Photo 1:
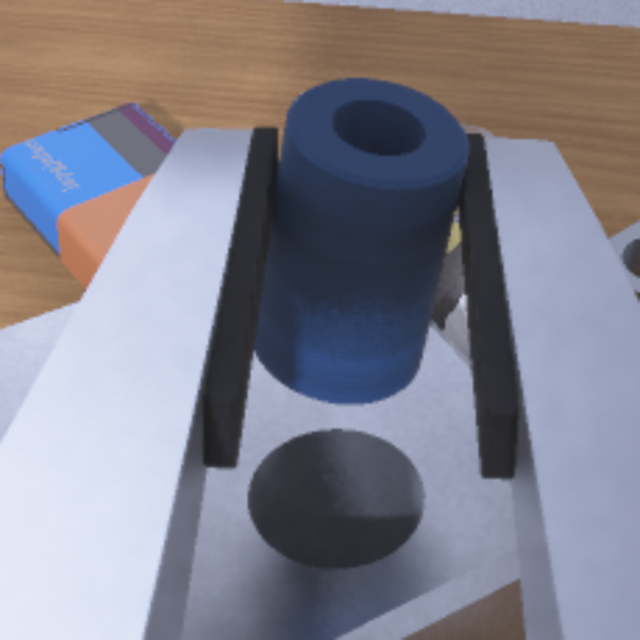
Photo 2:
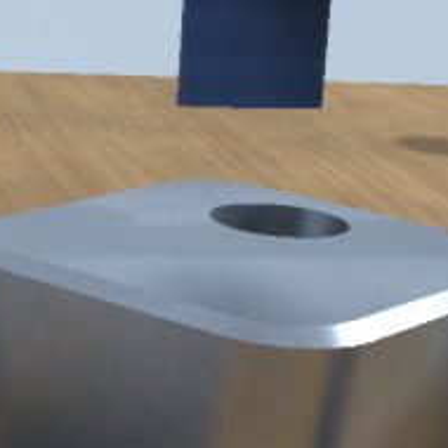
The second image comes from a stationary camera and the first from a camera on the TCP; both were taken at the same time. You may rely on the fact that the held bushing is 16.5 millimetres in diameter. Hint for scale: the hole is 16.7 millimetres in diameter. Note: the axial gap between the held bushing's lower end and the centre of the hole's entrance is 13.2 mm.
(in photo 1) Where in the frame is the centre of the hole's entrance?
x=336, y=495
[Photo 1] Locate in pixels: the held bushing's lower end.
x=336, y=339
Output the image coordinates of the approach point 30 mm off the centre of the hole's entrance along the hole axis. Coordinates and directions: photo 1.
x=334, y=232
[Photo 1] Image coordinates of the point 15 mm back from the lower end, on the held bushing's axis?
x=362, y=210
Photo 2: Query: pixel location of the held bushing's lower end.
x=248, y=107
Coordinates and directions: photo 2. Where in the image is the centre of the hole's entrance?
x=278, y=220
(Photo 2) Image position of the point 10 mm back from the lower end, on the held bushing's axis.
x=255, y=15
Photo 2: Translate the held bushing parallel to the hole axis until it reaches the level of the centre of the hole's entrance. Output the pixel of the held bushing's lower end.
x=233, y=220
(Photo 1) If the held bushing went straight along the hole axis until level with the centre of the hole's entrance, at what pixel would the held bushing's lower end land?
x=337, y=447
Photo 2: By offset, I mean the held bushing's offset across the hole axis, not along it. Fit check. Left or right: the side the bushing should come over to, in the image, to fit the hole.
Right
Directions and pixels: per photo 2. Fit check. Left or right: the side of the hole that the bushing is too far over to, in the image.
Left
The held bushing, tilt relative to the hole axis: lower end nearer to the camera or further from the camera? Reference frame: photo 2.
nearer
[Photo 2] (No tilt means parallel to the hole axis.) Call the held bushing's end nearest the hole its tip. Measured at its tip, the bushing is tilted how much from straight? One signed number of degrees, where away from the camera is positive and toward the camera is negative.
-8°
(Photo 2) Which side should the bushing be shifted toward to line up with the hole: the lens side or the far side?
the far side
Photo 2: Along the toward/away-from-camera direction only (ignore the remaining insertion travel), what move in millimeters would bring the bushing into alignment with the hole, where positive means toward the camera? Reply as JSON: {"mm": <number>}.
{"mm": -2.7}
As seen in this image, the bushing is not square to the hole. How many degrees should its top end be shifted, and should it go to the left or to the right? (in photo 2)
4 degrees, to the right
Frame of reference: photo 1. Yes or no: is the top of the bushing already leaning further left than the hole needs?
no
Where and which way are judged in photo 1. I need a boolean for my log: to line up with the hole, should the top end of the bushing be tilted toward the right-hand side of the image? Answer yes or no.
no
